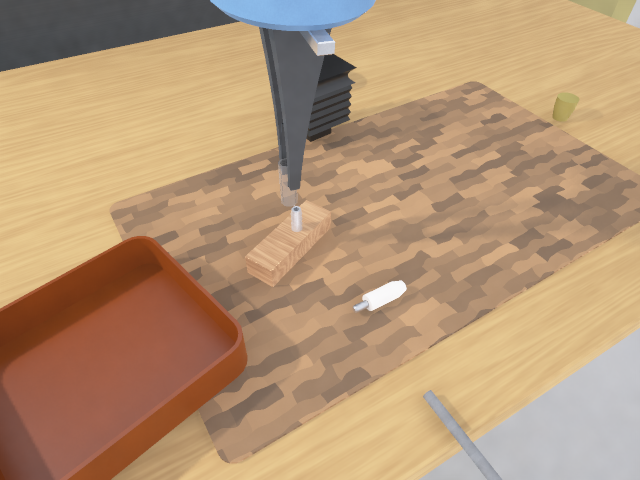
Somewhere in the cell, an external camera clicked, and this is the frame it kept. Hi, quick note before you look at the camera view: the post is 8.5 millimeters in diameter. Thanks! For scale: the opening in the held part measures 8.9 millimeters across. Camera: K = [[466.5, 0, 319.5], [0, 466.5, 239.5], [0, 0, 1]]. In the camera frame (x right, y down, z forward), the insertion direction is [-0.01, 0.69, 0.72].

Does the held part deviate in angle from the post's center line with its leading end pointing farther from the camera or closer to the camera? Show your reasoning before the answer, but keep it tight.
If it were straight, the held part would be seen about 48° from end-on
It's seen about 53° from end-on
Its tail end leans 53 - 48 = 5° farther from the camera, so its leading end points closer to the camera
=> closer
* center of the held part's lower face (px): (289, 201)
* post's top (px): (296, 209)
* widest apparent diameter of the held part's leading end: 16 px
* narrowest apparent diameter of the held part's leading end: 10 px
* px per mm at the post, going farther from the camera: 0.9
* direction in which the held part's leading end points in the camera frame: [0.02, 0.75, 0.66]
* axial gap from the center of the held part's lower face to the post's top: 9.9 mm
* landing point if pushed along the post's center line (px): (290, 212)
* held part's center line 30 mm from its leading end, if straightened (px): (287, 167)
